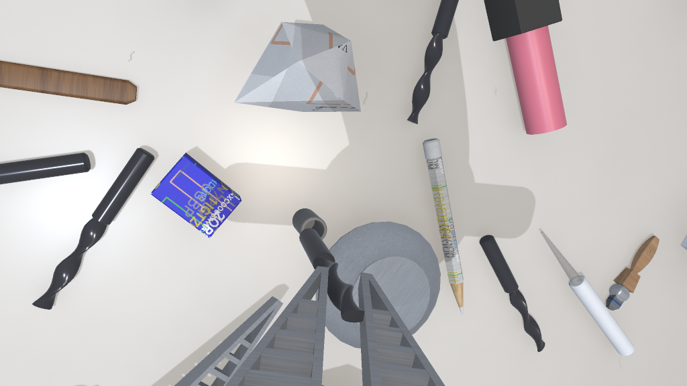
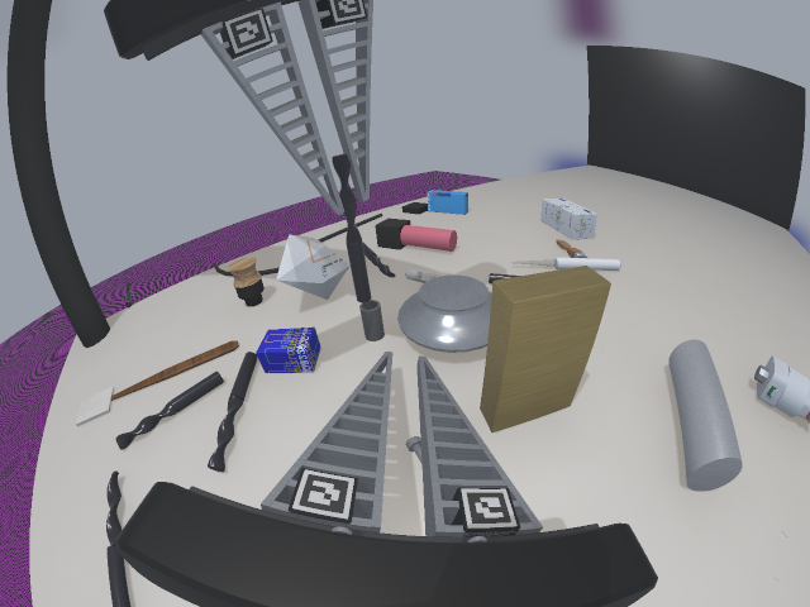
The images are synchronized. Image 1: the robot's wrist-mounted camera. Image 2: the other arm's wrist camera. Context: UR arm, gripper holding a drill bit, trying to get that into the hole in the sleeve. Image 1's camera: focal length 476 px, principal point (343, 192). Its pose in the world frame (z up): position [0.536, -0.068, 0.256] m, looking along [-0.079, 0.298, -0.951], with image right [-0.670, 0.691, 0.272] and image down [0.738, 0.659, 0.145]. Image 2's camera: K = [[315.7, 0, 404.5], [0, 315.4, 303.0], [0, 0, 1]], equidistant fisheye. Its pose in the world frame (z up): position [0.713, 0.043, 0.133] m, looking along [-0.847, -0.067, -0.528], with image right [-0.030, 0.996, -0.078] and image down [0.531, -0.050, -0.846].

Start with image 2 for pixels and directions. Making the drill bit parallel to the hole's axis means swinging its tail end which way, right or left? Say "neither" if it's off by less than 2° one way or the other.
neither
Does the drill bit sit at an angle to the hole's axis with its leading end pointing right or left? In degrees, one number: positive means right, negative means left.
1
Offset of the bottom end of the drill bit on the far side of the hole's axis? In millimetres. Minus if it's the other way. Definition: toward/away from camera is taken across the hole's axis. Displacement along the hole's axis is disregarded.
-3.5
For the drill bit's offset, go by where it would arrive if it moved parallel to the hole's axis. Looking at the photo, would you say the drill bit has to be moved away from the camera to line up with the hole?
Yes
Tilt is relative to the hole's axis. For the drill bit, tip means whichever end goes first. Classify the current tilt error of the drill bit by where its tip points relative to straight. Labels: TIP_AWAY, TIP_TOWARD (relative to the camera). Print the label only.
TIP_AWAY
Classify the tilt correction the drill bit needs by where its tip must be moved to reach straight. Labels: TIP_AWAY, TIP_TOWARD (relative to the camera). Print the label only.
TIP_TOWARD
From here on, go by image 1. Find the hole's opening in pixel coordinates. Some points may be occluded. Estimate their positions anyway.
(314, 230)
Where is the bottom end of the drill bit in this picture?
(308, 236)
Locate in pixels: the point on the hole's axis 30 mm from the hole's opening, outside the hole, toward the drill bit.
(328, 244)
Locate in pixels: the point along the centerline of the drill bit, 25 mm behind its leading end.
(317, 252)
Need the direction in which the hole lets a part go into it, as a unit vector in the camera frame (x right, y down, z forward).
[-0.27, -0.14, 0.95]
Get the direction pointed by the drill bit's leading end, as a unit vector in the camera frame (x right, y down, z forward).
[-0.23, -0.19, 0.95]
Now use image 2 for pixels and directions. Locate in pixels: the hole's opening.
(369, 305)
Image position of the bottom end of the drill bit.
(364, 299)
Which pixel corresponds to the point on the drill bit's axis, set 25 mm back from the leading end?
(358, 265)
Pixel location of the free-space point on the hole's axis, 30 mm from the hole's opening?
(363, 263)
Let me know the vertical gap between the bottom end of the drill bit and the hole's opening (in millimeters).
6.8
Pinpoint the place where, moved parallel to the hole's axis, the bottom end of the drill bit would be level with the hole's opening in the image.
(365, 308)
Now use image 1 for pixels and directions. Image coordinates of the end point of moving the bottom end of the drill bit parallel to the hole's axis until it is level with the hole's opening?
(305, 233)
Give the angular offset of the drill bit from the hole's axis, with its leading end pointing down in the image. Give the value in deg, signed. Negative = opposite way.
-2
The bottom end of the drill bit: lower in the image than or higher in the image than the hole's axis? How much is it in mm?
1.5 mm lower
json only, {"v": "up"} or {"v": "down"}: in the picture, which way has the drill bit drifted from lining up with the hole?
{"v": "down"}
